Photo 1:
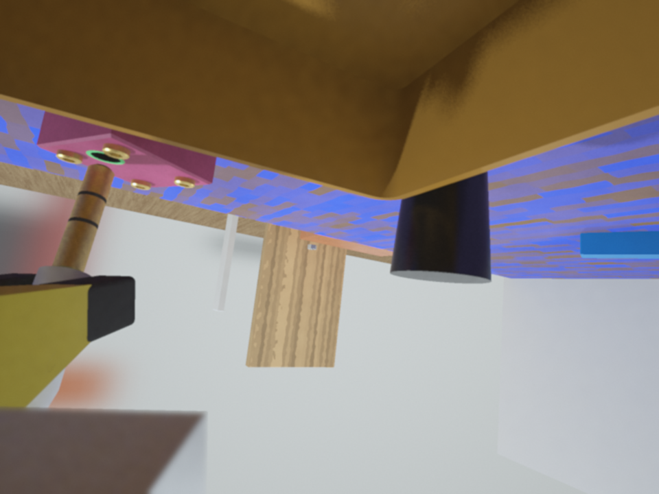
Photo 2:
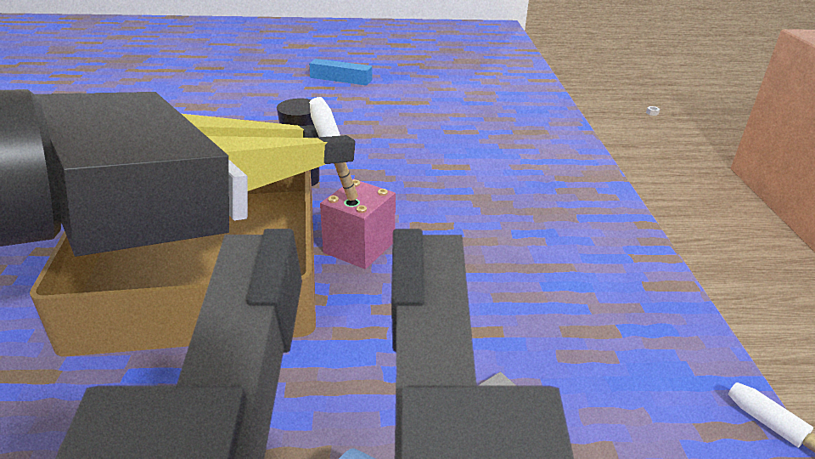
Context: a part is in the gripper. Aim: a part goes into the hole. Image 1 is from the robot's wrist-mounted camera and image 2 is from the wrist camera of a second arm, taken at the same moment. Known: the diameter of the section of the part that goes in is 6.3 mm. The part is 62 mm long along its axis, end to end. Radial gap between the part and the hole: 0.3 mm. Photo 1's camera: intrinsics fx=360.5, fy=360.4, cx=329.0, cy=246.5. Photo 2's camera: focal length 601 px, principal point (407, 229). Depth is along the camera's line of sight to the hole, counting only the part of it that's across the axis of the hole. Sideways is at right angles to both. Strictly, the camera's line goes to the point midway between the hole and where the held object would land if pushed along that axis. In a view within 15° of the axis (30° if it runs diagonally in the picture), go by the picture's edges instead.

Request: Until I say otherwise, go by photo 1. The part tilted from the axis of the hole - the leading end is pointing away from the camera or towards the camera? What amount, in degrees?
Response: Away, 16°
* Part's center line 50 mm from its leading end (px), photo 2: (324, 121)
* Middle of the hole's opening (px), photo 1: (105, 157)
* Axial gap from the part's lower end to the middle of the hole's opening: 3 mm
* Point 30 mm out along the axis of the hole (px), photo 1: (81, 268)
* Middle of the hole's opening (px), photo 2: (351, 202)
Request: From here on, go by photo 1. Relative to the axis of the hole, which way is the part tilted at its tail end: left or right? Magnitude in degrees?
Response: Left, 5°
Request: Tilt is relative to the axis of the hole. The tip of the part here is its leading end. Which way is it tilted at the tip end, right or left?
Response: right
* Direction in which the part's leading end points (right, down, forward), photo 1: [0.02, -0.91, 0.41]
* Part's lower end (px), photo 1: (102, 168)
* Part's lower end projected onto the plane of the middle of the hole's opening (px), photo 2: (353, 202)
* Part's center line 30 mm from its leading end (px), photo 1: (66, 274)
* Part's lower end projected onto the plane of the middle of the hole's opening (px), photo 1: (104, 158)
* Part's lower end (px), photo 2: (353, 198)
